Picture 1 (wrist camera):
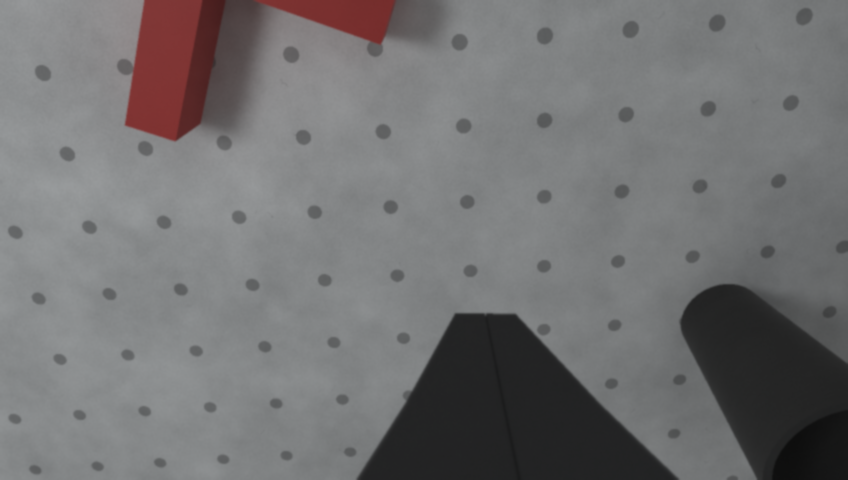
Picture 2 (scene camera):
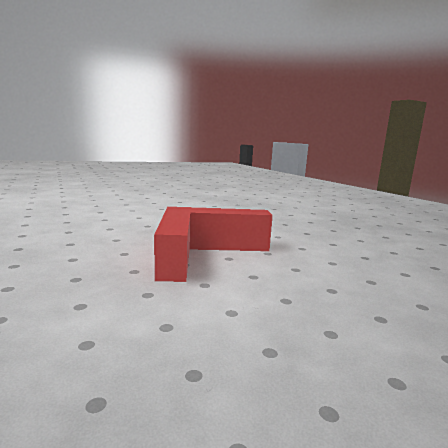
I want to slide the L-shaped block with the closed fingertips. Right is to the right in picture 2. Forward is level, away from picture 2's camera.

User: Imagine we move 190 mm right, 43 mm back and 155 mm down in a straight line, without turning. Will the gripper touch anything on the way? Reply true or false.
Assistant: true
